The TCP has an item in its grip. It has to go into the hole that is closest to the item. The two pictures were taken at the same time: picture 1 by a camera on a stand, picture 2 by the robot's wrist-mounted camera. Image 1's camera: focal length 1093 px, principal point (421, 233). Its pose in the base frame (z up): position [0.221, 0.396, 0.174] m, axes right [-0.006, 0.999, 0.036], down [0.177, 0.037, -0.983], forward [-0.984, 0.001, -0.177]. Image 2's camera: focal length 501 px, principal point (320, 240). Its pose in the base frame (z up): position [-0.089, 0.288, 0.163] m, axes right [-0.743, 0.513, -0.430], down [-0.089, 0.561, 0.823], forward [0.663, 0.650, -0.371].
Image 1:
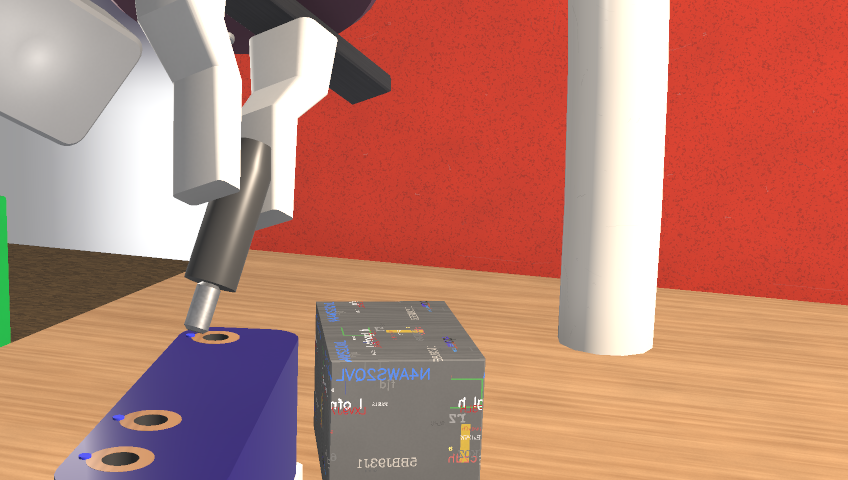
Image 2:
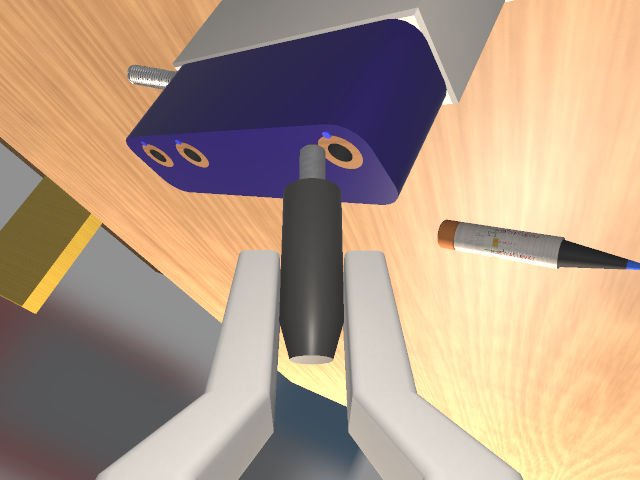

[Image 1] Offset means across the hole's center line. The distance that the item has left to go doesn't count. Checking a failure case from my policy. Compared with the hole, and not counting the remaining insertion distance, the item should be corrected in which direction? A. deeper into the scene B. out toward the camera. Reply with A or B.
A
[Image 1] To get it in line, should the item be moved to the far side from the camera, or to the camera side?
To the far side from the camera, 3.1 mm.
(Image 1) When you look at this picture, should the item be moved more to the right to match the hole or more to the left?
right
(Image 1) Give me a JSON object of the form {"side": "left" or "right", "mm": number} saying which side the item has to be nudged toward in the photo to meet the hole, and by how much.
{"side": "right", "mm": 4.6}
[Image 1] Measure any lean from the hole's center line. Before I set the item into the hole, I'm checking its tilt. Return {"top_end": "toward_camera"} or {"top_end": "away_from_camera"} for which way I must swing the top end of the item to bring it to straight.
{"top_end": "toward_camera"}
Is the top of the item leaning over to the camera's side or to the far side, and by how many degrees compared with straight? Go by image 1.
To the far side, 19.0 degrees.
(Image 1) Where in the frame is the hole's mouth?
(215, 337)
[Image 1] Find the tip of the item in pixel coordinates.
(194, 331)
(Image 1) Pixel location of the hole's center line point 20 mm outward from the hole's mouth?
(215, 250)
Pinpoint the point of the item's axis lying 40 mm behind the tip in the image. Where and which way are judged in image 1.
(248, 163)
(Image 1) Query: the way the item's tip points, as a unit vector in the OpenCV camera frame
[-0.27, 0.94, -0.20]
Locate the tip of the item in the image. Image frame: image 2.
(312, 149)
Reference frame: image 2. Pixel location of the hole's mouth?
(340, 152)
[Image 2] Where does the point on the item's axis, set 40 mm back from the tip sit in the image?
(311, 332)
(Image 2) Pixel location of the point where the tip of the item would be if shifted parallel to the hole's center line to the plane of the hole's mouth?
(317, 141)
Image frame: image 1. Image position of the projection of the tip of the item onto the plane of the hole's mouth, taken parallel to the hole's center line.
(194, 341)
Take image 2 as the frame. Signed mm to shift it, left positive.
-5.5 mm
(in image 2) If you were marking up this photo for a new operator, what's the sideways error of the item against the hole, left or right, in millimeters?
Left, 5.5 mm
